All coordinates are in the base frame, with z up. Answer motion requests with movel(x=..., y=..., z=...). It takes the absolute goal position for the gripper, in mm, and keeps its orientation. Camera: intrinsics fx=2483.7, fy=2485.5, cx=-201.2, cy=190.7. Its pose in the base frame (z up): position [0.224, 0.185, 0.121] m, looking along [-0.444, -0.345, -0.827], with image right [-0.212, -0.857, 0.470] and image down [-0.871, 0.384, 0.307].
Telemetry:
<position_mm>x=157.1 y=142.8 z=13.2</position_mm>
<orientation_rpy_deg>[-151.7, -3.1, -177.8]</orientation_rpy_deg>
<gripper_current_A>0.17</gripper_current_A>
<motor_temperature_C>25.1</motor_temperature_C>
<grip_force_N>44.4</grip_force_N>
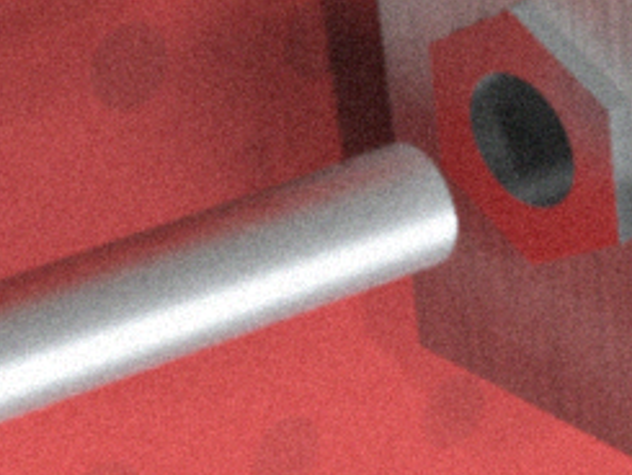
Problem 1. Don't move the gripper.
movel(x=157.1, y=142.8, z=13.2)

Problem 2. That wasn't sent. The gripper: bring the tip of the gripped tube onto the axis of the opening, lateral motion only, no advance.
movel(x=157.9, y=142.8, z=13.5)
